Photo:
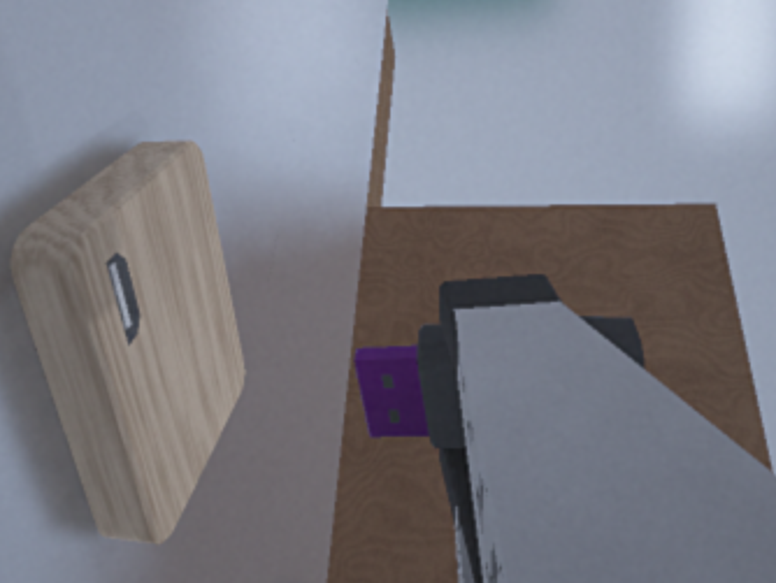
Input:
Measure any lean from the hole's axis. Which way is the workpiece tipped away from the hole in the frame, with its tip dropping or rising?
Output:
dropping
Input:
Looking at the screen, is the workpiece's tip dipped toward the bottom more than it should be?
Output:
Yes
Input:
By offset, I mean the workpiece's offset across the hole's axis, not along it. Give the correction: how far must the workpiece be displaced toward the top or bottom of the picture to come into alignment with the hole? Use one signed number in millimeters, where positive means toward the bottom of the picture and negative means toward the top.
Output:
-12 mm
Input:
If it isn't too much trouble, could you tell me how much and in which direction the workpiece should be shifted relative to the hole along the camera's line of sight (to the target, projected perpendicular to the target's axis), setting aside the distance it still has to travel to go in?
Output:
6 mm toward the camera
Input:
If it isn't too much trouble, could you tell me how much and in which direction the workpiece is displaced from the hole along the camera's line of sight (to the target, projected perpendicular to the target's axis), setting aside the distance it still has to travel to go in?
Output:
6 mm away from the camera
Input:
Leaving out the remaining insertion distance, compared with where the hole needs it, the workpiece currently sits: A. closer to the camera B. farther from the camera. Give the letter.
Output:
B
